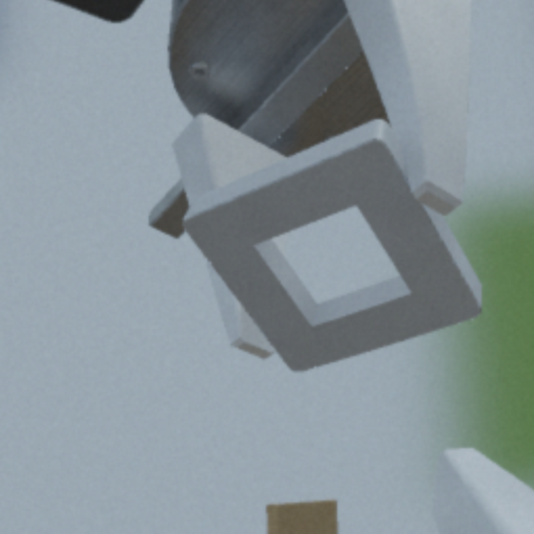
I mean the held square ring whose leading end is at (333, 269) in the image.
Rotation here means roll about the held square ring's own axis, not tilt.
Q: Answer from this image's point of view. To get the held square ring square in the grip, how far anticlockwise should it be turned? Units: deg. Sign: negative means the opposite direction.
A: 20
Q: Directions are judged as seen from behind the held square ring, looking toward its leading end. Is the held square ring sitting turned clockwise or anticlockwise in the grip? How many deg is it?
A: anticlockwise, 20°
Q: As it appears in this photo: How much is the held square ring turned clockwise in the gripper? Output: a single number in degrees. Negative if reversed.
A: 20
